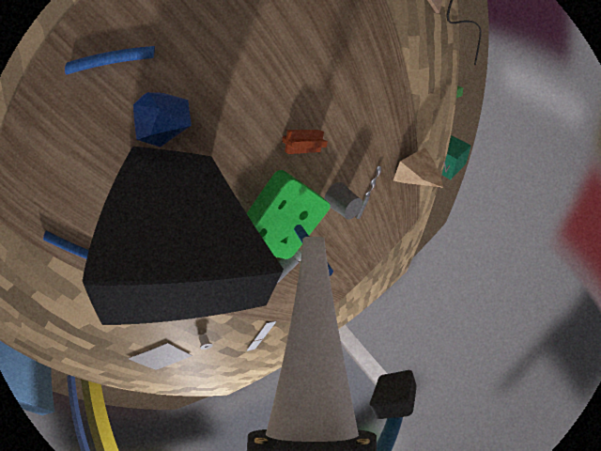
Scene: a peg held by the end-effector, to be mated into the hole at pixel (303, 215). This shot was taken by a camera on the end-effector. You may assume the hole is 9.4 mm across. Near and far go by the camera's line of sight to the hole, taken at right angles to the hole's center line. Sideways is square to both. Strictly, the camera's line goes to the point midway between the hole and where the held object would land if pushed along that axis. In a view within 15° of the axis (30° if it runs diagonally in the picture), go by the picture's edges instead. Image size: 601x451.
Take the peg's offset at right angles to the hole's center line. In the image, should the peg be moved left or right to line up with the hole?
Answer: Right

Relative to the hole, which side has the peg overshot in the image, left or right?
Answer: Left

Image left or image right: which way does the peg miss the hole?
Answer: Image left

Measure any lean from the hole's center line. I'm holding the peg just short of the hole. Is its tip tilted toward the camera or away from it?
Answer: Away from the camera.

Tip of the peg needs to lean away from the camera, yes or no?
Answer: No

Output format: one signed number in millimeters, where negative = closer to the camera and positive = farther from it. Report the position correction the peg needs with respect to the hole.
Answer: 6.9

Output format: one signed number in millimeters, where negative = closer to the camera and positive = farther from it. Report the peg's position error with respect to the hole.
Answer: -6.9

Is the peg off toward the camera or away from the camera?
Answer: toward the camera
